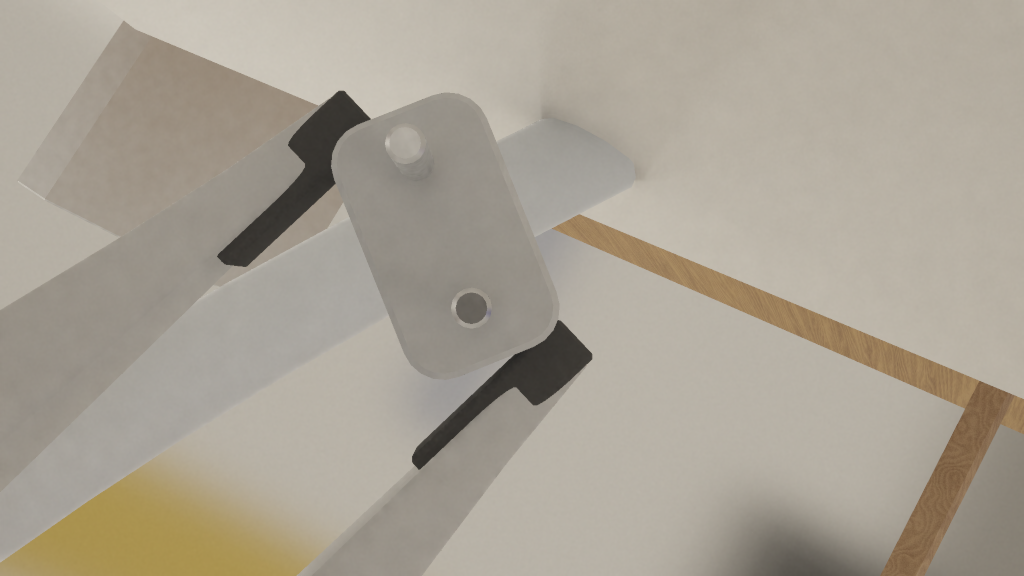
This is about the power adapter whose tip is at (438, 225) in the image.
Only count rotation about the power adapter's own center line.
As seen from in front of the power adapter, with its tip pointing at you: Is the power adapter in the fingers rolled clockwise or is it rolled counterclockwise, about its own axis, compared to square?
Clockwise
